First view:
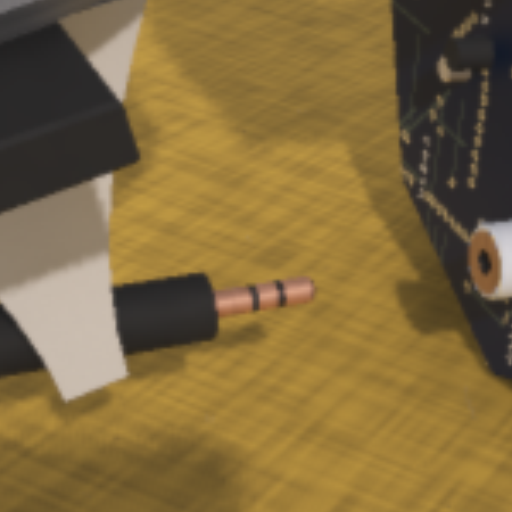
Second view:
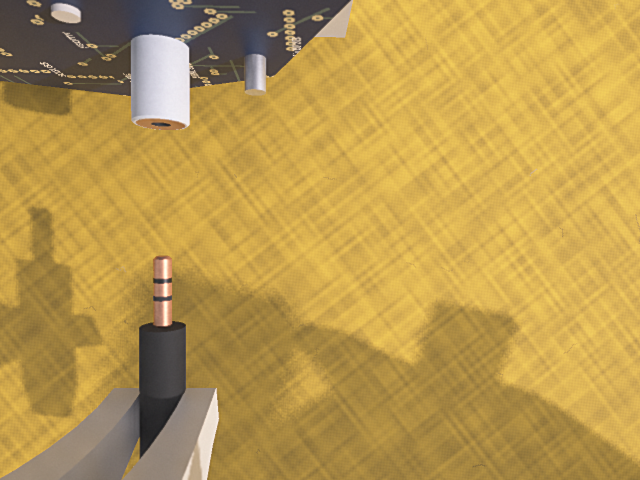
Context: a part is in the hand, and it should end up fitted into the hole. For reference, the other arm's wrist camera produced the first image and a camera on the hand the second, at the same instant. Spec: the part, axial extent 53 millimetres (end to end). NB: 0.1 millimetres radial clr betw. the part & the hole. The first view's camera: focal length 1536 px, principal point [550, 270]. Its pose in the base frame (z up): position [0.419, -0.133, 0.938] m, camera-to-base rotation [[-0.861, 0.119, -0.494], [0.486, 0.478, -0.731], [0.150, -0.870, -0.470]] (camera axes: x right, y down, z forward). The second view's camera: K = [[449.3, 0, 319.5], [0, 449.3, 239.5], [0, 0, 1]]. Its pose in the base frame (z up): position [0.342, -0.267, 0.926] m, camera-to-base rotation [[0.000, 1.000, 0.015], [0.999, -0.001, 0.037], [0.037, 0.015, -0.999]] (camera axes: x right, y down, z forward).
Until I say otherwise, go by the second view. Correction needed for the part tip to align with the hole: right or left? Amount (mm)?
left, 0.2 mm
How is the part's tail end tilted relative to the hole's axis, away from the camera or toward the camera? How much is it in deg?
away, 3°
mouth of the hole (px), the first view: [484, 262]
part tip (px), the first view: [312, 288]
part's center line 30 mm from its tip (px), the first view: [79, 327]
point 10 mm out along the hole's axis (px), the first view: [420, 270]
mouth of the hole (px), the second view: [161, 124]
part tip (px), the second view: [162, 256]
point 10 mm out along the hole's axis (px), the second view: [161, 175]
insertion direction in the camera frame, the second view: [0.00, -1.00, -0.01]
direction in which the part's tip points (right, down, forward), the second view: [0.02, -1.00, -0.06]
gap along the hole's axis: 25.7 mm
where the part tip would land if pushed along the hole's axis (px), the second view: [162, 125]
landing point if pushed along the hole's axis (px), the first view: [484, 265]
